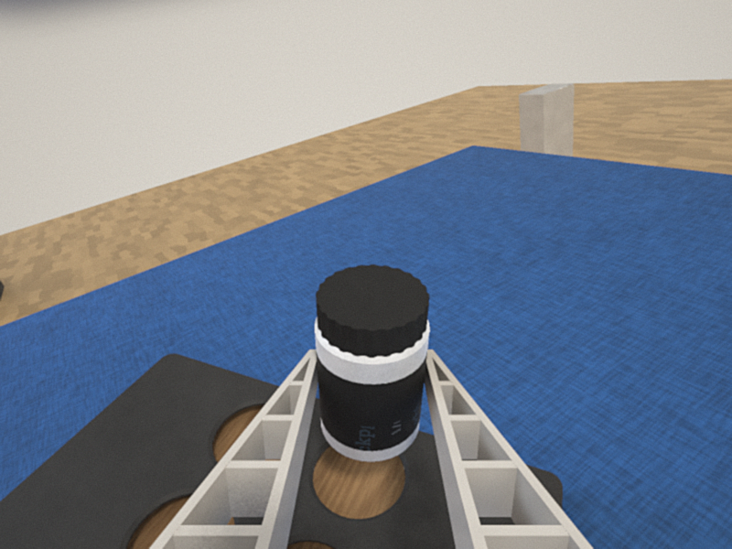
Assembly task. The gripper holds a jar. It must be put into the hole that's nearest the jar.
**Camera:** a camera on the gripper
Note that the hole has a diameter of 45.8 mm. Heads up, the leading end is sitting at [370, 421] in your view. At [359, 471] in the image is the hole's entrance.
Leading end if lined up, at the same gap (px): [359, 420]
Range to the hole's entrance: 24.7 cm
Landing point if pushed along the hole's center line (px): [369, 472]
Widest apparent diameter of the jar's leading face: 89 px
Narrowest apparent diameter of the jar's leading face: 72 px
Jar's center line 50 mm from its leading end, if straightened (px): [371, 335]
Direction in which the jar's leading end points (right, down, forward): [-0.01, 0.84, 0.54]
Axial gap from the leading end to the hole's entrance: 38 mm
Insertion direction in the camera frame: [-0.01, 0.84, 0.54]
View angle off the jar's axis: 40°
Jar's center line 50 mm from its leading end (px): [371, 335]
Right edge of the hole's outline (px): [405, 471]
